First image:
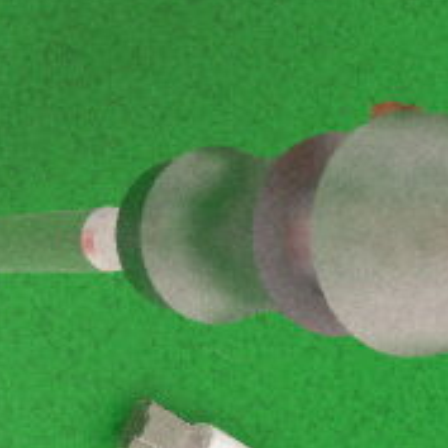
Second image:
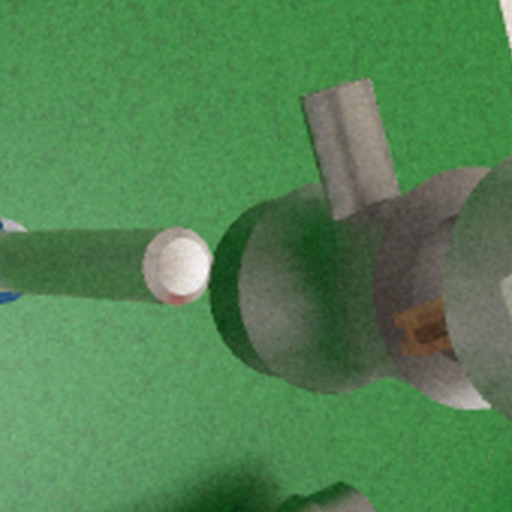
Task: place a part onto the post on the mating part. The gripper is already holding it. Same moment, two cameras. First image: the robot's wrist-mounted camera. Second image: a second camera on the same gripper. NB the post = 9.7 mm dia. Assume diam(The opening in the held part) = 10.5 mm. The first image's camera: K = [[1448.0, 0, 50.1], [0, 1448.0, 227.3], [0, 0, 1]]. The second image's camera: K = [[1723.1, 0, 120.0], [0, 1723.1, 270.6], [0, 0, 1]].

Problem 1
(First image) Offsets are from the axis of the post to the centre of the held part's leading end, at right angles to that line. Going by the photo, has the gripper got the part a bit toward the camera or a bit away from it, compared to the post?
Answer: A bit toward the camera, 2.2 mm.
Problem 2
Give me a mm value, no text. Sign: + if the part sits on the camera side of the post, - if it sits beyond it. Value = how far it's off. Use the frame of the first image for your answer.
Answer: 2.2
